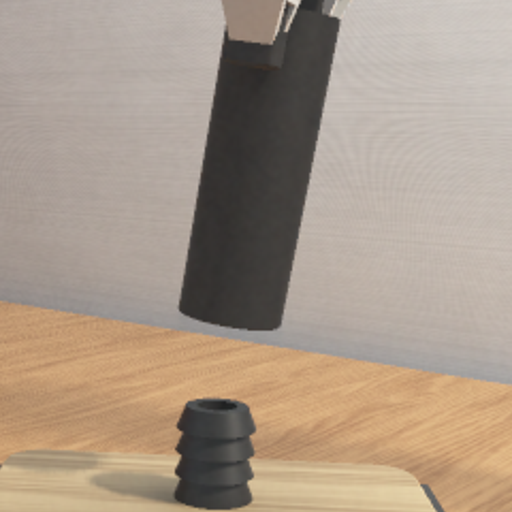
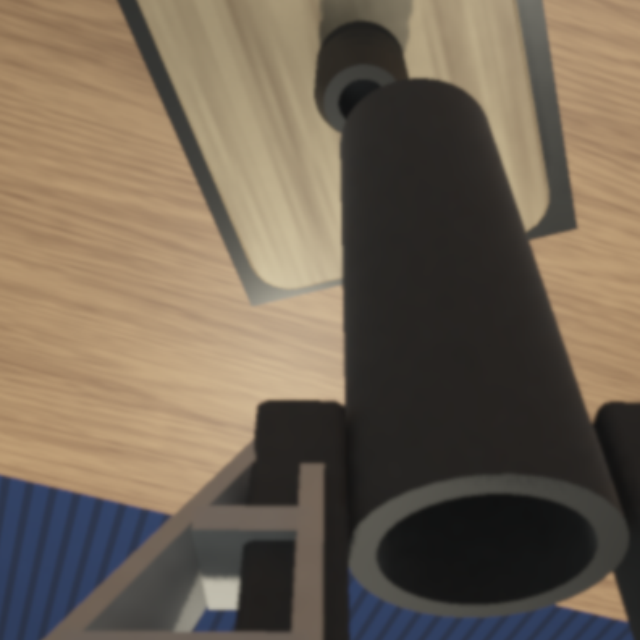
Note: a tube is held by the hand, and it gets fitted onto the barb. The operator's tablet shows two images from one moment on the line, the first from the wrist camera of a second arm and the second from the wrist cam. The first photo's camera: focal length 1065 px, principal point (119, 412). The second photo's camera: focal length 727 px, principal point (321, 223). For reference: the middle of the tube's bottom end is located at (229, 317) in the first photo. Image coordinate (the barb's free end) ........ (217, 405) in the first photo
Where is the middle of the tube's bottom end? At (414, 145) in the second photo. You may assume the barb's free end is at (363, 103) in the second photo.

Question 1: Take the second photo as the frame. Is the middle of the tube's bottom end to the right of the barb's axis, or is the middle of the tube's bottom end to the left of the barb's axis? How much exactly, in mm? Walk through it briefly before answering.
Leading end at (414, 145), barb at (363, 103)
Gap along the axis ≈ 15.0 mm
Pushed straight on, it lands at (405, 101)
Its miss has a component of 42.0 px to the right
Scale that way ≈ 7.04 px/mm
Offset = 42.0 / 7.04 = 6.0 mm
Final answer: 6.0 mm right
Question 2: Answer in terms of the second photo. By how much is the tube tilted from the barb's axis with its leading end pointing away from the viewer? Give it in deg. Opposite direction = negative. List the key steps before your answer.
If it were straight, the tube would be seen about 25° from end-on
It's seen about 32° from end-on
Its back end leans 32 - 25 = 7° away from the viewer, so its leading end points toward the viewer
Final answer: -7
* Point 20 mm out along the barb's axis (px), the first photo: (222, 294)
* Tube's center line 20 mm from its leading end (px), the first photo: (249, 207)
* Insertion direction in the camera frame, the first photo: [-0.02, 0.97, 0.25]
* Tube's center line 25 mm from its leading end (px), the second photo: (438, 280)
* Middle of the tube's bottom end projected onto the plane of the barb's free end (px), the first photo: (225, 398)
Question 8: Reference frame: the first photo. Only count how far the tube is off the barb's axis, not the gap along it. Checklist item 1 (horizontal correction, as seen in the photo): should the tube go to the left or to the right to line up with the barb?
Left
